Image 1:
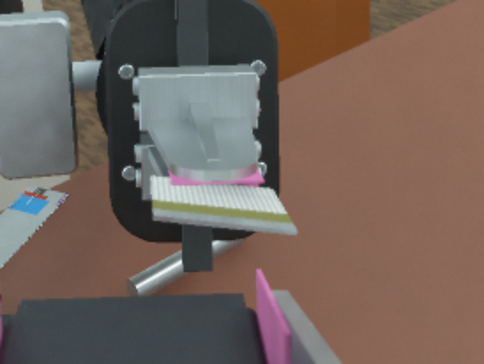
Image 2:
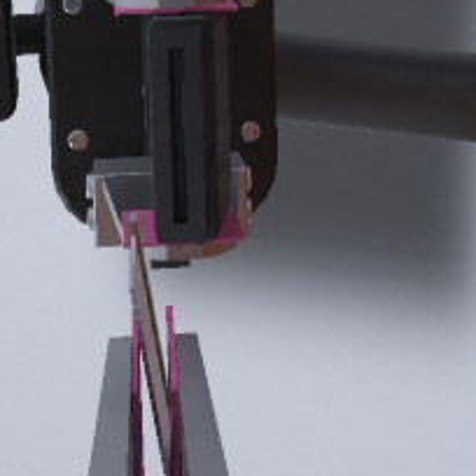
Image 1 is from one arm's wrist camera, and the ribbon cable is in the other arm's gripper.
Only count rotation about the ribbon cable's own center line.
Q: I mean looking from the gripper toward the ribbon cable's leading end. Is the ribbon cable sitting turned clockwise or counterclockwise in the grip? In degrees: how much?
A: Counterclockwise, 8°
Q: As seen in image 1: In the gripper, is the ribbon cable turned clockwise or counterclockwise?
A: Clockwise
